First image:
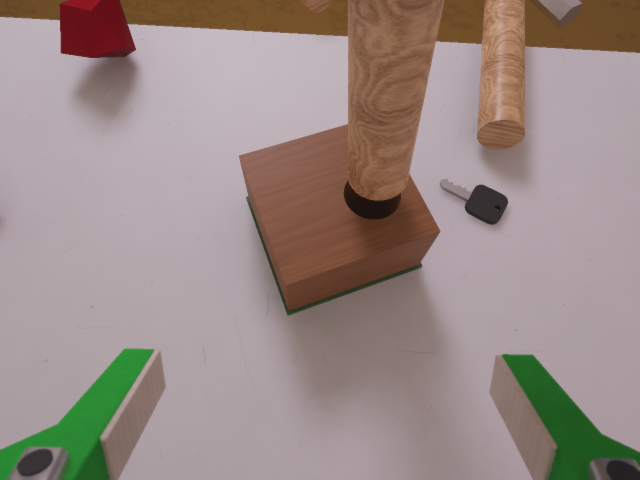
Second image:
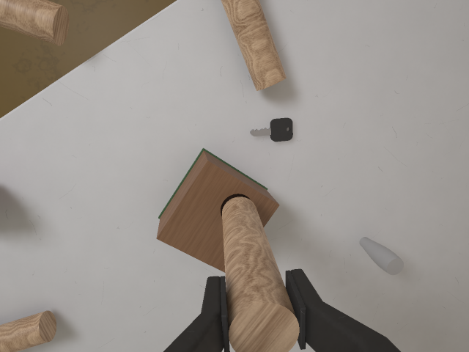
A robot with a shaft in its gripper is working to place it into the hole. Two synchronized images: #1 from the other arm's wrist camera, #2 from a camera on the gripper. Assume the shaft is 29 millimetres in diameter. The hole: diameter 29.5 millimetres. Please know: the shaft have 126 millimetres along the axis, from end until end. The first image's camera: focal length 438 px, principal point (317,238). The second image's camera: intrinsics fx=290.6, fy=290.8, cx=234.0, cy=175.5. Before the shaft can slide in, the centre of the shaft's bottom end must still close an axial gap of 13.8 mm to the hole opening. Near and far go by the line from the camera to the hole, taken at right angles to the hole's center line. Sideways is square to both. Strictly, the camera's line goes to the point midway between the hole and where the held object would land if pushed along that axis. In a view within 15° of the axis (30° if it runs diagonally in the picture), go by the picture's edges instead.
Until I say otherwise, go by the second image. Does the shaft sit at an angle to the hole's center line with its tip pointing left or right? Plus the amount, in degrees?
Right, 5°

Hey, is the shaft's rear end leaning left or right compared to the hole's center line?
Left

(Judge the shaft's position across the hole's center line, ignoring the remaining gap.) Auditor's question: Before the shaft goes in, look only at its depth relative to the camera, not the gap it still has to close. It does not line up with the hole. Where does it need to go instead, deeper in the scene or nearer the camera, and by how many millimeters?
Deeper in the scene, 2 mm

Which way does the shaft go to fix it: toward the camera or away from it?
Away from the camera, 2 mm.

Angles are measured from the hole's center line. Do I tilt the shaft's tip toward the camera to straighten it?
Yes.

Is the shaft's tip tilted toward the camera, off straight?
No.
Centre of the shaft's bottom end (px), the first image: (377,175)
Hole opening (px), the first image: (372,194)
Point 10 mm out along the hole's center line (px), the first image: (375,183)
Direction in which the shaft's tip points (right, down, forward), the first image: [0.06, 0.48, 0.88]
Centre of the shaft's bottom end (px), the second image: (239,213)
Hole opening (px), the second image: (237,209)
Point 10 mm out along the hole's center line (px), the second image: (239,214)
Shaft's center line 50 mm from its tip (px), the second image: (245,242)
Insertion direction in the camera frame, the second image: [-0.17, -0.27, 0.95]
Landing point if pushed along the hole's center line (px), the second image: (236,207)
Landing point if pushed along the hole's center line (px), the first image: (373,190)
